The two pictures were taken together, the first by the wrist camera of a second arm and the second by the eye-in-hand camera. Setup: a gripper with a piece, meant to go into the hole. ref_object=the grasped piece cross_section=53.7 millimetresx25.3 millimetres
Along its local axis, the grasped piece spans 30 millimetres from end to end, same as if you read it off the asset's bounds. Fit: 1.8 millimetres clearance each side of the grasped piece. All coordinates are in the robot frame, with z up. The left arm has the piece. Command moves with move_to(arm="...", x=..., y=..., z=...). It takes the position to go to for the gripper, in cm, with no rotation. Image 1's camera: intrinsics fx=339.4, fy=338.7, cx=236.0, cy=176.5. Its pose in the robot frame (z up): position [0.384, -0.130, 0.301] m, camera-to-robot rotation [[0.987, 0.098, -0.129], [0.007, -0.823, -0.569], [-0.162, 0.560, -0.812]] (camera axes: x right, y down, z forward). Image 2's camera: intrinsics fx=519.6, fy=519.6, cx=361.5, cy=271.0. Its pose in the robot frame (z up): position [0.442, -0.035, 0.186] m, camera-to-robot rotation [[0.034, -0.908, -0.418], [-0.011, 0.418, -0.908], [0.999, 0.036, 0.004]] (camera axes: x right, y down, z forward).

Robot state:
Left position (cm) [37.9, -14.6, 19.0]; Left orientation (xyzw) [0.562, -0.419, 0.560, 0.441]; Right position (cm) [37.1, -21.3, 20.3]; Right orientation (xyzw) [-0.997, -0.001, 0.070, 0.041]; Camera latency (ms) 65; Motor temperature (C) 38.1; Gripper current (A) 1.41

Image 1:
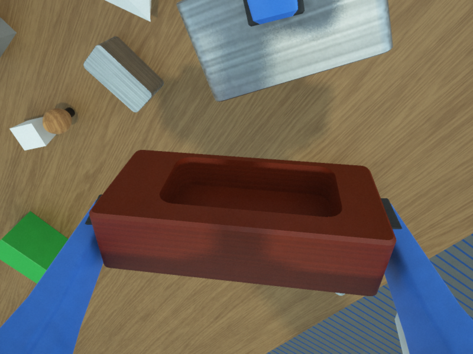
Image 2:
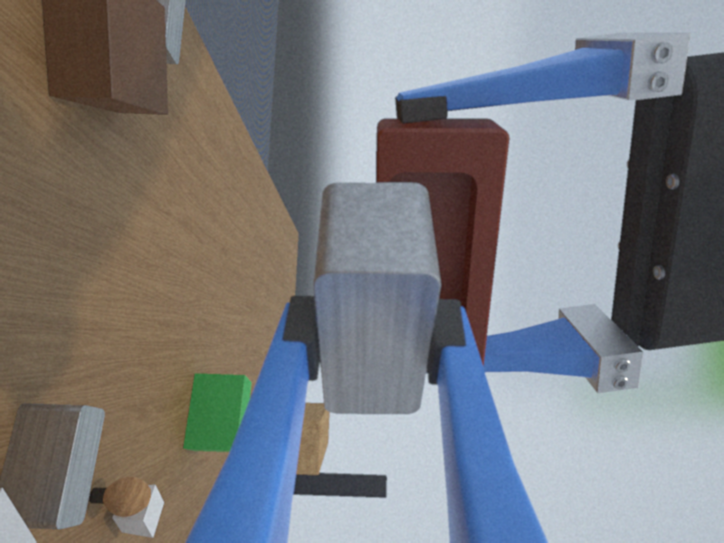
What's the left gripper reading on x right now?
37.9
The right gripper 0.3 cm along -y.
move_to(arm="right", x=37.1, y=-21.6, z=20.3)
